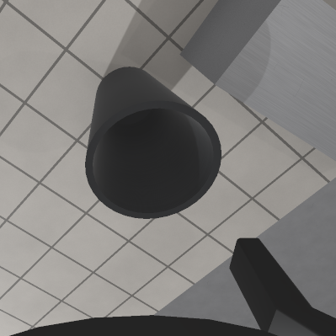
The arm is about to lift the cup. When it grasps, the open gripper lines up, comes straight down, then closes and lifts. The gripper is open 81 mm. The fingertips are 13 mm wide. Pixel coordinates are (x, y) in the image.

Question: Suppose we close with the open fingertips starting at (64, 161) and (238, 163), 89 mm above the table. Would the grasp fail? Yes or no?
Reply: No
